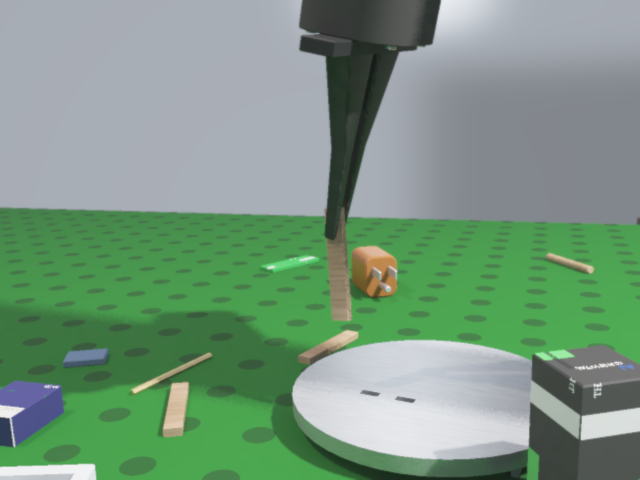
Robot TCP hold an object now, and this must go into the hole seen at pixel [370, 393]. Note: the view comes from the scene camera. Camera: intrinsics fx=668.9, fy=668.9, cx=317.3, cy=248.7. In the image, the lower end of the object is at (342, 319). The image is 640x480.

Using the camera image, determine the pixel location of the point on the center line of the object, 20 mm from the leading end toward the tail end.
(339, 277)
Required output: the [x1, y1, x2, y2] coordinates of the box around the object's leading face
[331, 318, 352, 320]
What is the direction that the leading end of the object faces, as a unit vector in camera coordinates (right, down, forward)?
[0.07, 1.00, 0.07]
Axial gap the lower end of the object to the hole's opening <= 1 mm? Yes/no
No
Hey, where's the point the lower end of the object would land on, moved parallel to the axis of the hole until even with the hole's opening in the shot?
(343, 390)
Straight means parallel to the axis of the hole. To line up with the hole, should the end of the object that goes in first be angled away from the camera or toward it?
away
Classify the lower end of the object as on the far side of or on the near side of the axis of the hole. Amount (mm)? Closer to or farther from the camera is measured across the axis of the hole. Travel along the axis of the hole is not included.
Far side, 3.5 mm
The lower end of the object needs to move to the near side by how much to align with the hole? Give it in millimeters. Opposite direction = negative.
3.5
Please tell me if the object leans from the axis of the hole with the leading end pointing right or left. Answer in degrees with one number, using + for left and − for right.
-3
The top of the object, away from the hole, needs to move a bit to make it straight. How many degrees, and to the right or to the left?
3° to the right
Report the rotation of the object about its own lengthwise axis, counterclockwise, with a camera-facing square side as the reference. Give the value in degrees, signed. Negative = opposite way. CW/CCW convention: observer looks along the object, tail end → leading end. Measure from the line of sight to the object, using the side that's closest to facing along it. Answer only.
-27
